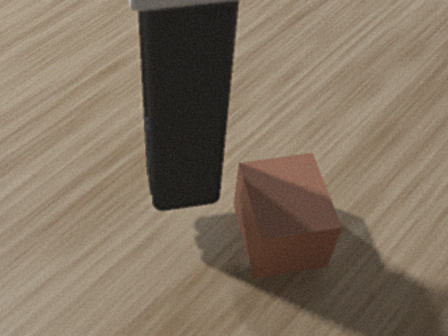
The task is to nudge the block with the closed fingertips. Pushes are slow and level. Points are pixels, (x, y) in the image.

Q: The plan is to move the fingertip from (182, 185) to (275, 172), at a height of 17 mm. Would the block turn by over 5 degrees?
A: Yes
